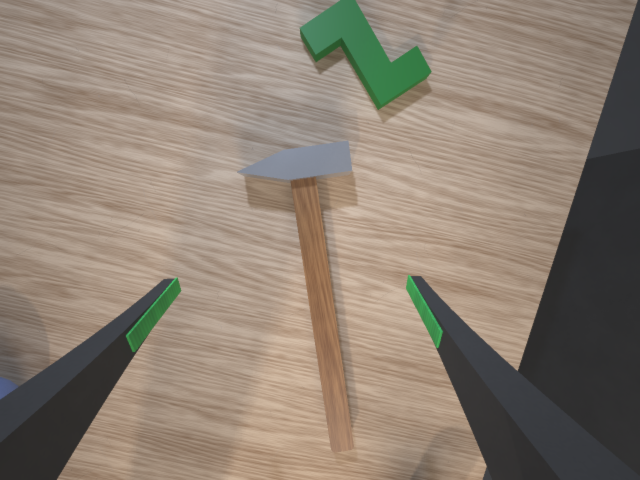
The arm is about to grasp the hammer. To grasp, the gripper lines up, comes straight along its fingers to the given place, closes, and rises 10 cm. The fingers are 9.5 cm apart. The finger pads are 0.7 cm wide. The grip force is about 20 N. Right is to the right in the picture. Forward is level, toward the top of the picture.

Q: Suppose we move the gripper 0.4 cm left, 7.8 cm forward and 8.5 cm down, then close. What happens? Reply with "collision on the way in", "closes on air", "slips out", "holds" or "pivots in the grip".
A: closes on air

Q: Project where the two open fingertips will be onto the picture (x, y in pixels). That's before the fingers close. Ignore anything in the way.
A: (231, 144) and (364, 143)
